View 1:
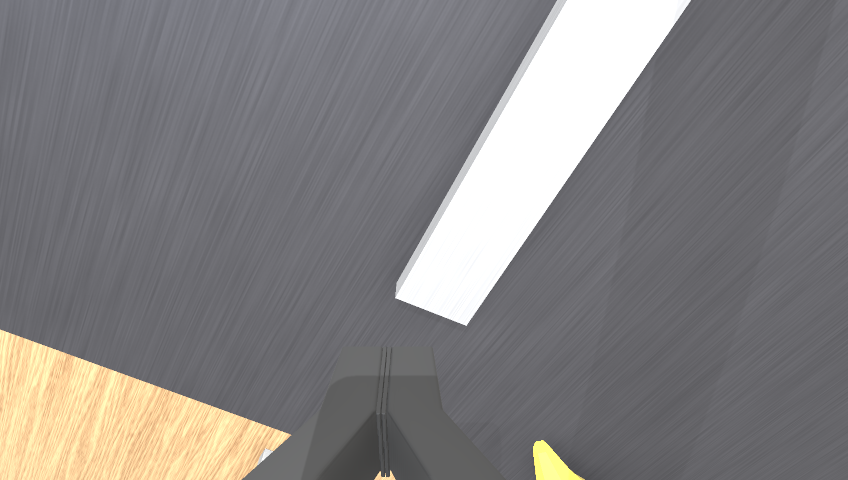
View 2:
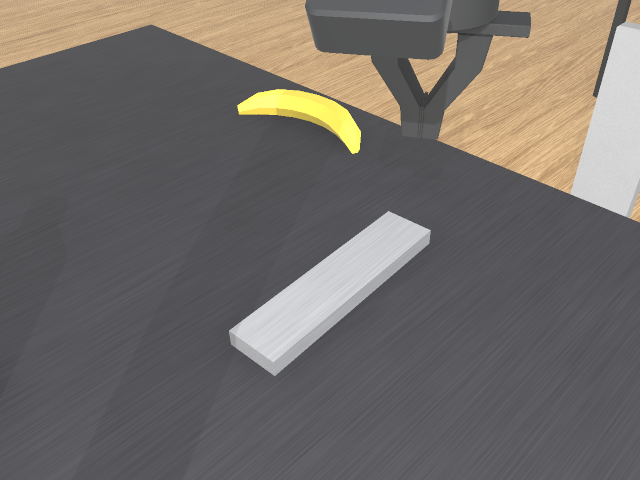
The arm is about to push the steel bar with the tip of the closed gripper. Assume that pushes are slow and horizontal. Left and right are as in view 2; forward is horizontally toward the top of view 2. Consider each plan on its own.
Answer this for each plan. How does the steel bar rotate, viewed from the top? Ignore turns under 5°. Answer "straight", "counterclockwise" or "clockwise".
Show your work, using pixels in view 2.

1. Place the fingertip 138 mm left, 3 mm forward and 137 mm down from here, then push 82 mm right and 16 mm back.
Center of mass: (339, 282)
Path: (223, 295) to (333, 309)
Looking along the push, its line passes 29 mm right of the center of mass.
Pushing on the right turns it counterclockwise.
Answer: counterclockwise

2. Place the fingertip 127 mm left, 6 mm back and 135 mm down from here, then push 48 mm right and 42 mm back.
Center of mass: (339, 282)
Path: (236, 300) to (299, 342)
Looking along the push, its line passes 66 mm right of the center of mass.
Pushing on the right turns it counterclockwise.
Answer: counterclockwise

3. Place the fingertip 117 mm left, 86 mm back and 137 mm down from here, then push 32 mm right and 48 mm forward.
Center of mass: (339, 282)
Path: (238, 390) to (290, 334)
The line of the push goes through the center of mass.
That leaves almost no lever to turn it.
Answer: straight

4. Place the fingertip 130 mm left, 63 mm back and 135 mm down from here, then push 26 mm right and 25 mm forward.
Center of mass: (339, 282)
Path: (221, 361) to (263, 332)
The line of the push goes through the center of mass.
That leaves almost no lever to turn it.
Answer: straight

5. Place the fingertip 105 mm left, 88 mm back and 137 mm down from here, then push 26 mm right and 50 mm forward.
Center of mass: (339, 282)
Path: (257, 392) to (300, 333)
Looking along the push, its line passes 1 mm left of the center of mass.
That leaves almost no lever to turn it.
Answer: straight
